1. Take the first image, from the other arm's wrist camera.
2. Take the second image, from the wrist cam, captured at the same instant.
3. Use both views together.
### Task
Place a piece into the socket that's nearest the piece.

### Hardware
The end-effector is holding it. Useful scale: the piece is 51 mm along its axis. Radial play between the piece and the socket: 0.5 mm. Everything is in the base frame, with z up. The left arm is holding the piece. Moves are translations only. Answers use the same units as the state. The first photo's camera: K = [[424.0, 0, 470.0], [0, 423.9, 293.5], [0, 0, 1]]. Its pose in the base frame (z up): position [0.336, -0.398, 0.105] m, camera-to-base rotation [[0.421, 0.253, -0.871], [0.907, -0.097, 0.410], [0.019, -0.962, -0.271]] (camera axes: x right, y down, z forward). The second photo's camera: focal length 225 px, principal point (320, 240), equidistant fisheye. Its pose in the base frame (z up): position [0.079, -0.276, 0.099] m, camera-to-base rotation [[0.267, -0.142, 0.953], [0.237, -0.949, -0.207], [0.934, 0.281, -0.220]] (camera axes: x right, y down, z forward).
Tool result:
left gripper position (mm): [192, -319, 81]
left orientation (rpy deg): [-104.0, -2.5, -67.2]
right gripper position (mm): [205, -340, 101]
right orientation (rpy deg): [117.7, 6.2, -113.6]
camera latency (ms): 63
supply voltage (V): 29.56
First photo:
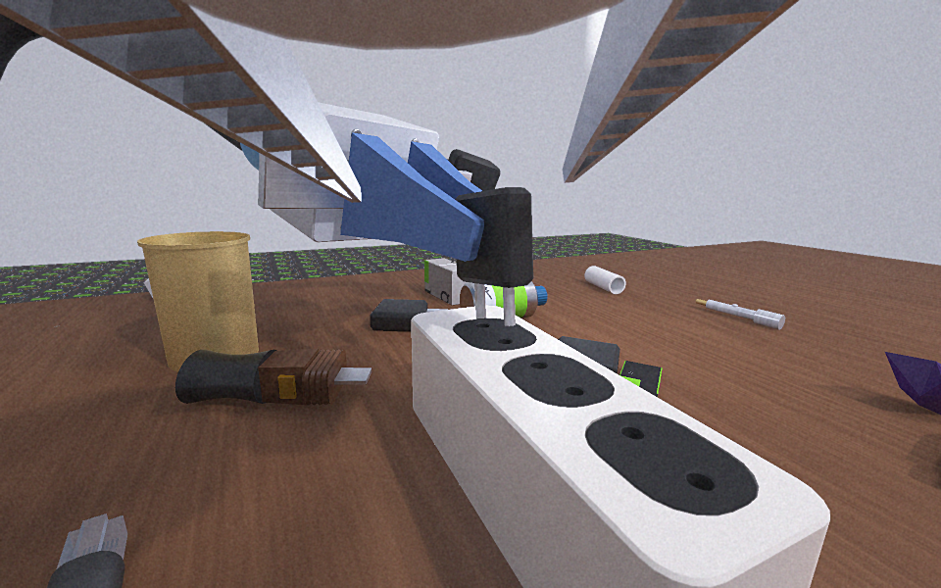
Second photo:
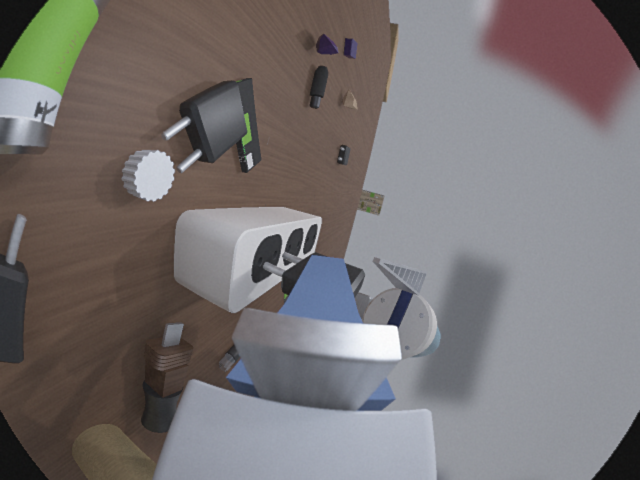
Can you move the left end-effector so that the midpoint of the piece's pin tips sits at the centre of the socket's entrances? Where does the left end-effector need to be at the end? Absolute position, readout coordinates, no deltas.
[192, -319, 77]

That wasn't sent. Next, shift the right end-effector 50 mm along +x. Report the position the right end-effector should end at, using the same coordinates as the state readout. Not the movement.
[255, -340, 101]
